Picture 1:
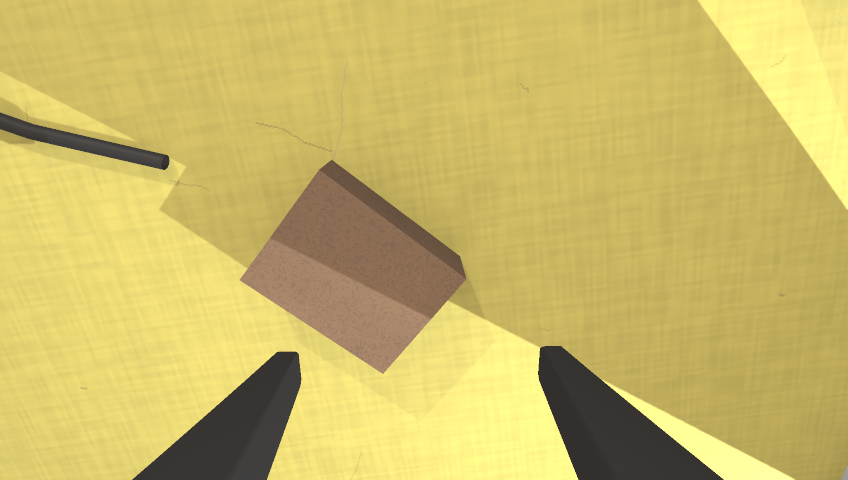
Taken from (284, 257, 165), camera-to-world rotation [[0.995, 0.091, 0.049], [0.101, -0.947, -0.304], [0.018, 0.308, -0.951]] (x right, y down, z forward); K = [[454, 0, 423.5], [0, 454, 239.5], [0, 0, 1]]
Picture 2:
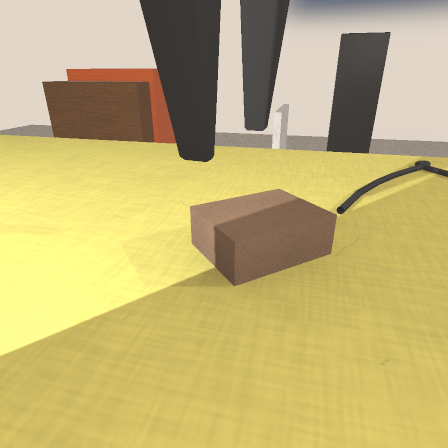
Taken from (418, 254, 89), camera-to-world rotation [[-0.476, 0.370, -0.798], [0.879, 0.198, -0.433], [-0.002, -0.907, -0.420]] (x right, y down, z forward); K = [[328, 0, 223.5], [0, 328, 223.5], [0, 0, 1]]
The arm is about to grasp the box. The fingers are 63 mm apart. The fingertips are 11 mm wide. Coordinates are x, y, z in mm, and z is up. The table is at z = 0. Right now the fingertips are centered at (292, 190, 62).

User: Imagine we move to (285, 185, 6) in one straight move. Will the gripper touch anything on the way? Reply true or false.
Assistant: true
